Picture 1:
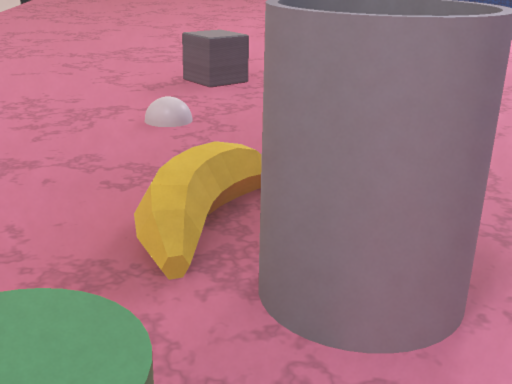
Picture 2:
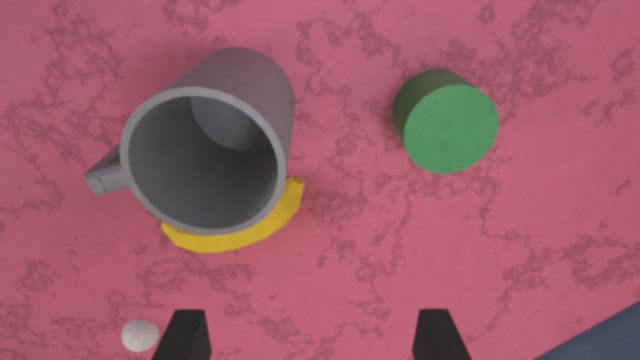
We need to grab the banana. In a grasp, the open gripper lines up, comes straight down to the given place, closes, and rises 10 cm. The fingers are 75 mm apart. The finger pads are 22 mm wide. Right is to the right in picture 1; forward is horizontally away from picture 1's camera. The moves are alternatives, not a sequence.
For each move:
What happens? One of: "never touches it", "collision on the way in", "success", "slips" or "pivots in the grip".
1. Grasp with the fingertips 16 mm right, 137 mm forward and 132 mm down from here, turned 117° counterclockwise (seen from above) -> never touches it
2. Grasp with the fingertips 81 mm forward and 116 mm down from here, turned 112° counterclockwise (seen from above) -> never touches it
